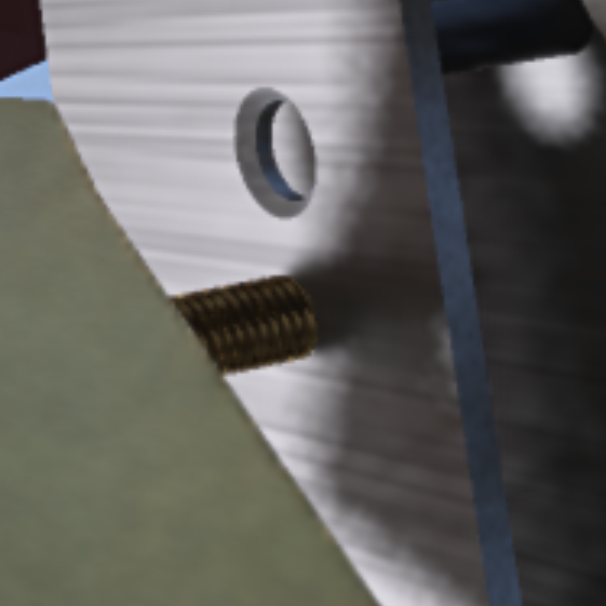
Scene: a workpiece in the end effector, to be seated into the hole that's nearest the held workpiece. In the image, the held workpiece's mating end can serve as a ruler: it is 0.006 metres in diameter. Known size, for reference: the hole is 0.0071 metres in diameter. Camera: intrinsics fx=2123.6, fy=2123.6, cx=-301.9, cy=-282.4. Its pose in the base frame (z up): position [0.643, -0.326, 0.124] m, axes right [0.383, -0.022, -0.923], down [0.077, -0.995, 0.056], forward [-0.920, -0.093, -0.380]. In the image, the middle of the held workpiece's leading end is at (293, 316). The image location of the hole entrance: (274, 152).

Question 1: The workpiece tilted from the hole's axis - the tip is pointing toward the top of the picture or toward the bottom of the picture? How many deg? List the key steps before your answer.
Tip at (293, 316)
10 mm back along its center line: (173, 340)
If it were straight, that would be at (174, 339)
The difference has a component of 0.6 px toward the bottom of the picture
At about 15.32 px/mm, that's 0.6 / 15.32 = 0.0 mm
Its back end leans asin(0.0 / 10) = 0° that way
So: 0 degrees
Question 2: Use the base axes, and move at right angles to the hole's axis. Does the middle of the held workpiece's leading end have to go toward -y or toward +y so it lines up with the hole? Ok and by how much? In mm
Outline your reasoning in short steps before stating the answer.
Move toward the bottom of the picture ≈ -11.2 mm, along [0.39, -0.92, 0.00]
Move away from the viewer ≈ -2.1 mm, along [-0.92, -0.39, 0.00]
y: -11.2 × -0.92 + -2.1 × -0.39 = 11.1 mm
So: +y, 11.1 mm
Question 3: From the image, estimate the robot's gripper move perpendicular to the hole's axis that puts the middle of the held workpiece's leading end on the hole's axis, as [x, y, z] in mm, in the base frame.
[-2.5, 11.1, 0.0]
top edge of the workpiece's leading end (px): (283, 274)
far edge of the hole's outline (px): (245, 159)
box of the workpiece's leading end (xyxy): [268, 274, 319, 358]
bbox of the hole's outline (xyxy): [243, 102, 306, 203]
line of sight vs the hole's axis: 54 degrees
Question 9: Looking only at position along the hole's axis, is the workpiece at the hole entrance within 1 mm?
yes
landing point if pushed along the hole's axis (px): (296, 315)
